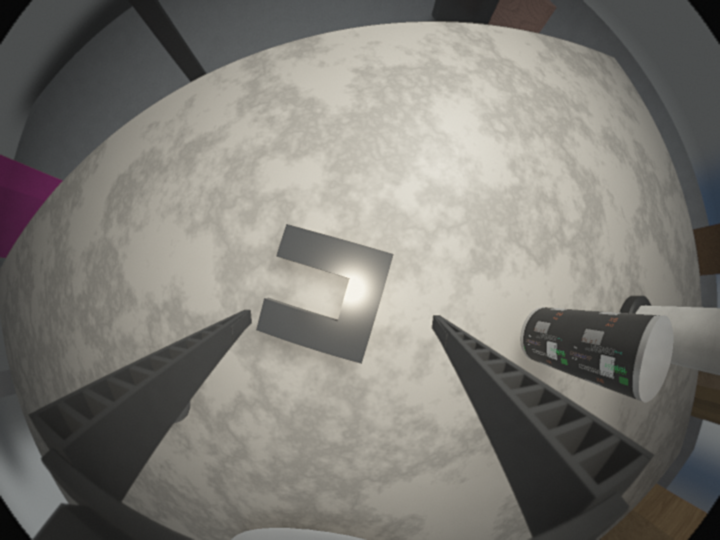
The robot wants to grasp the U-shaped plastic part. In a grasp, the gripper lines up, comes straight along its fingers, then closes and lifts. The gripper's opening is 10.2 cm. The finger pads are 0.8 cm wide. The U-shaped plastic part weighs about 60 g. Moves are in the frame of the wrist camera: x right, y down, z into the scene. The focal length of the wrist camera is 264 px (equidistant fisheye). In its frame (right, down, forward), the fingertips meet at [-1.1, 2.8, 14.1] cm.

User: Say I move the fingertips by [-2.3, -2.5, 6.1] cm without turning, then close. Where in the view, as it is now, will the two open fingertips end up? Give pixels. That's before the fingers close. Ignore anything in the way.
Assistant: [255, 271] and [382, 274]

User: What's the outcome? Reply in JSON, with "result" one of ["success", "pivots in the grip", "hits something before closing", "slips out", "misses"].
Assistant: {"result": "hits something before closing"}
